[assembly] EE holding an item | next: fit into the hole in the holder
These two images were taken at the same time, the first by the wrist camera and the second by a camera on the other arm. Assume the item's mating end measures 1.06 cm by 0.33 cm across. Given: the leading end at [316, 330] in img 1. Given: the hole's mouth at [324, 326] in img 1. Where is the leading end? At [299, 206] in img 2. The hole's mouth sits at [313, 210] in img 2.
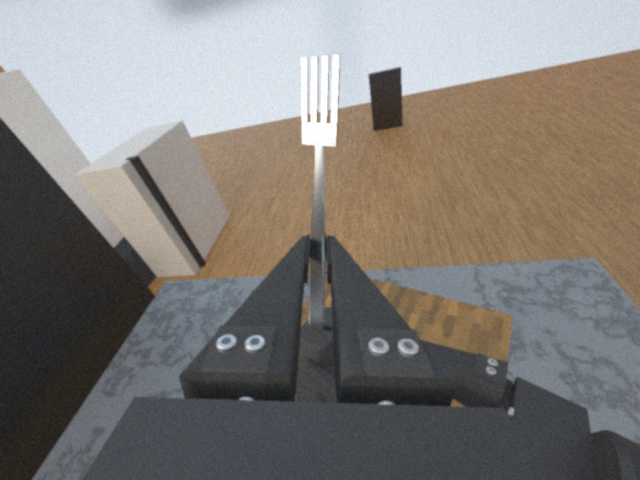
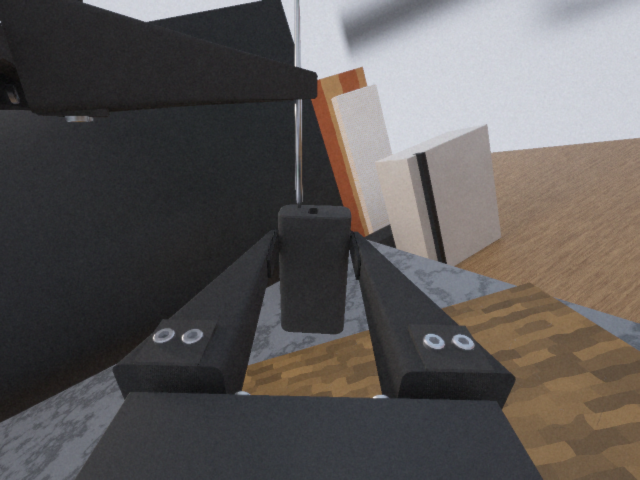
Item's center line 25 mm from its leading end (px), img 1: [317, 299]
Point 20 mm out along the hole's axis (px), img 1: [325, 302]
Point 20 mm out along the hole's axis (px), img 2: [314, 176]
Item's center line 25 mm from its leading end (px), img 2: [298, 162]
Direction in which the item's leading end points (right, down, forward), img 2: [0.00, 0.92, 0.38]
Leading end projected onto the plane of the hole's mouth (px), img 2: [299, 210]
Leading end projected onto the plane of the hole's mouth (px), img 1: [316, 332]
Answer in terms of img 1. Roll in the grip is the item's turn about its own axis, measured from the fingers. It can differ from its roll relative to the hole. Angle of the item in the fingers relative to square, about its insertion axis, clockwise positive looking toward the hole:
+27°
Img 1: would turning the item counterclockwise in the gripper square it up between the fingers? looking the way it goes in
yes
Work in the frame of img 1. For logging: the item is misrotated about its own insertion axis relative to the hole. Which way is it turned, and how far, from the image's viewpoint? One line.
counterclockwise 9 degrees
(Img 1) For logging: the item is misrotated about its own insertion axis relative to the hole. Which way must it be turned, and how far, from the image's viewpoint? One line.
clockwise 9 degrees
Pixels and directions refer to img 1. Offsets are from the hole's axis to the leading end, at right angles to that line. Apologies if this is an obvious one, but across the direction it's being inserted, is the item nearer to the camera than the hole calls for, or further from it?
nearer
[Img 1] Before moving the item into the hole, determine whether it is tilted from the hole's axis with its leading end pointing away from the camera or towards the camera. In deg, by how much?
0°
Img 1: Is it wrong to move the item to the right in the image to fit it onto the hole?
No
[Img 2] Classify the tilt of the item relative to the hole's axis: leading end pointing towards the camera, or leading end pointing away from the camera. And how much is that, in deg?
0°
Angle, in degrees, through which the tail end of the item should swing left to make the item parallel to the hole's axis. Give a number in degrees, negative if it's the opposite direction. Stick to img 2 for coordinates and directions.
0
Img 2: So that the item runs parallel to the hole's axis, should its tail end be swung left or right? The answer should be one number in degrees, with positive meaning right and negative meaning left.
0
